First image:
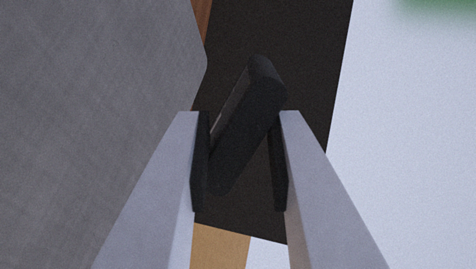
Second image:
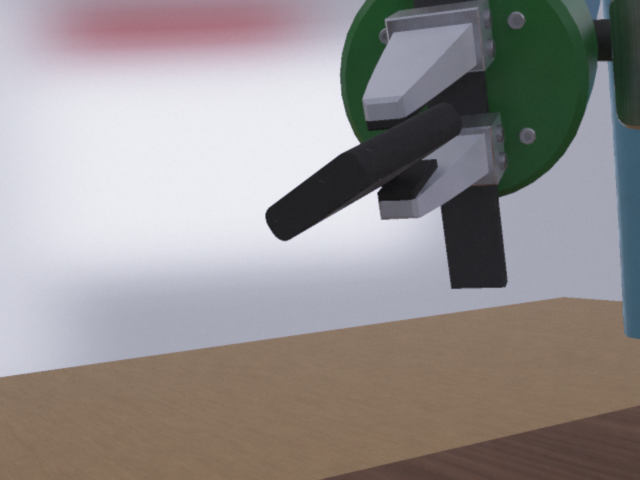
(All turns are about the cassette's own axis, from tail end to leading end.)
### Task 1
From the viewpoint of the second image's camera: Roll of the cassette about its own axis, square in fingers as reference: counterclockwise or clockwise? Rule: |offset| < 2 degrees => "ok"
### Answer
counterclockwise
